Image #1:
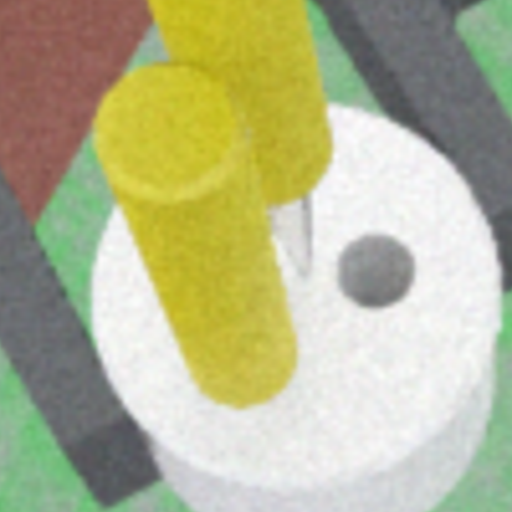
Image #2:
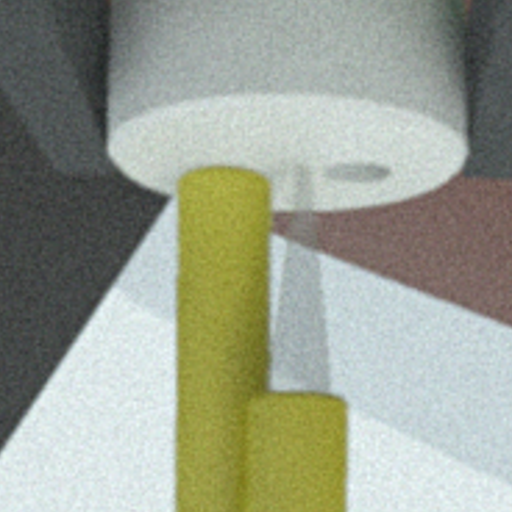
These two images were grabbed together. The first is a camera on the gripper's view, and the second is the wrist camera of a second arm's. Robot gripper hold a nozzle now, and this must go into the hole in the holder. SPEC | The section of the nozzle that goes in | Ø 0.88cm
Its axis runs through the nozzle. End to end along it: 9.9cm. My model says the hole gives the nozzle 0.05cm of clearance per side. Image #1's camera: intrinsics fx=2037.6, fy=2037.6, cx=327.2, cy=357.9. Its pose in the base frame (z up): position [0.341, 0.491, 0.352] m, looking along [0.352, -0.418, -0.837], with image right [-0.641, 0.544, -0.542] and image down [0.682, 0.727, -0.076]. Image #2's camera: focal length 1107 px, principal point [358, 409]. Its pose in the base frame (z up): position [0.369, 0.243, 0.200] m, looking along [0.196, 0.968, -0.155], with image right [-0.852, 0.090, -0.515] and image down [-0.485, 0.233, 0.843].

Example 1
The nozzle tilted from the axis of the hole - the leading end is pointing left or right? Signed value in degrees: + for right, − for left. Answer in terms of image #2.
1
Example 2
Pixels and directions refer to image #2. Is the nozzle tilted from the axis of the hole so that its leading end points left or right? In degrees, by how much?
1 deg right
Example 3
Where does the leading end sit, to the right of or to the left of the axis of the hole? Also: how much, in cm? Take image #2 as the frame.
0.74 cm left
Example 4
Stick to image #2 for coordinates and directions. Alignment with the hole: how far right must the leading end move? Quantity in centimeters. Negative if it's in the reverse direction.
0.74
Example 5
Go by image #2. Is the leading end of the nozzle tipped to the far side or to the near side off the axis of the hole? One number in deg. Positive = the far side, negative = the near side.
3
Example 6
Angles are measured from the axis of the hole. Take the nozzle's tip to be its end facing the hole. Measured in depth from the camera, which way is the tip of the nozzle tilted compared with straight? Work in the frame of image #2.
Away from the camera
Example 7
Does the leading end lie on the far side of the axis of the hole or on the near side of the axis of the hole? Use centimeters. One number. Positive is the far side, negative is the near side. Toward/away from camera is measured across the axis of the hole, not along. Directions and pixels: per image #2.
-0.40
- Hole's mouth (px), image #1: [375, 270]
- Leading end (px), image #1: [304, 269]
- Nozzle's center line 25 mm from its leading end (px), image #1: [279, 181]
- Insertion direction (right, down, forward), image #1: [0.06, 0.30, 0.95]
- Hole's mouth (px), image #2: [357, 173]
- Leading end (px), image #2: [304, 167]
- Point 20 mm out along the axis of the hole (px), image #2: [357, 313]
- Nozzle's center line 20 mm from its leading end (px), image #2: [301, 309]
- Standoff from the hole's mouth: 0.04 cm
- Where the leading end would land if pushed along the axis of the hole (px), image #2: [304, 164]
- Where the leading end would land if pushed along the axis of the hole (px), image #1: [305, 270]
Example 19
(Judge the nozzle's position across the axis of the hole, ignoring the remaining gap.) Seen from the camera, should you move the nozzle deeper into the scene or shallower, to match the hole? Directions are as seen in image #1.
Shallower
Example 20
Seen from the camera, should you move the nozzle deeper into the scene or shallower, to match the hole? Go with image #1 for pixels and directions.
Shallower
